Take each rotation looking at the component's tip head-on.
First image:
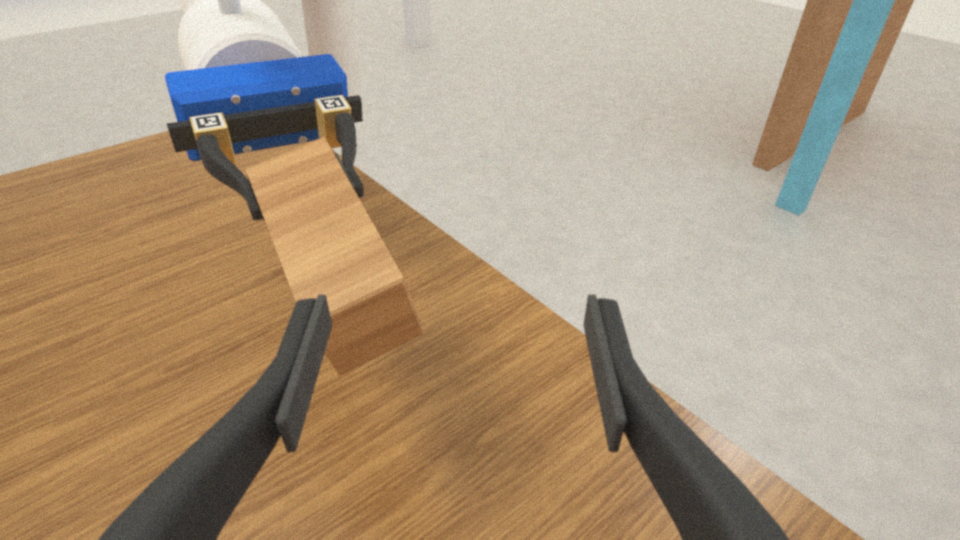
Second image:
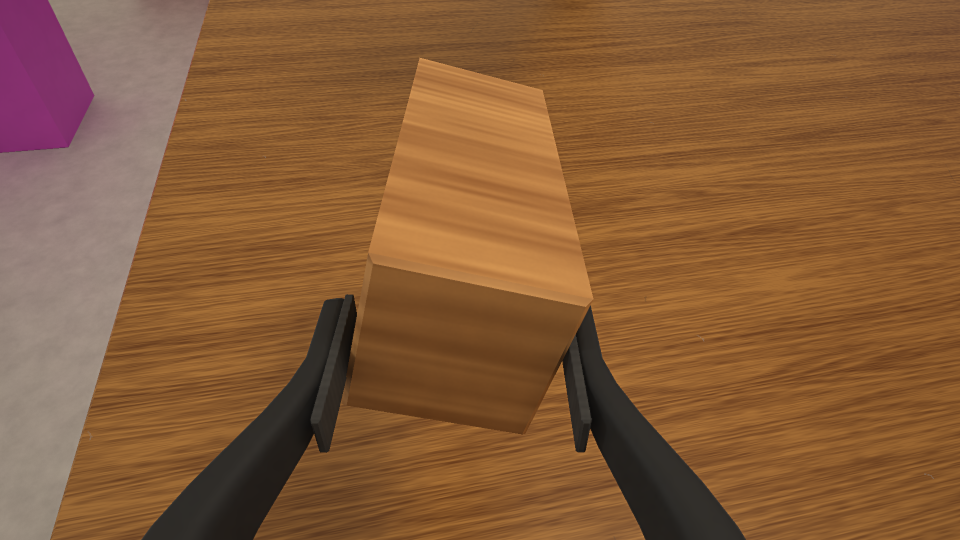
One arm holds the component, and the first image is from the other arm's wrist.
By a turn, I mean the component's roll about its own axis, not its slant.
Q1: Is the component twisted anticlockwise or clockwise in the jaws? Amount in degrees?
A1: 14.8° anticlockwise

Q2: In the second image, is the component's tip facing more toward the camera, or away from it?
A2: Away

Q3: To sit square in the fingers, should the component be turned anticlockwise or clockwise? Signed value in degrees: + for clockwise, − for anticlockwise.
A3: 14.8
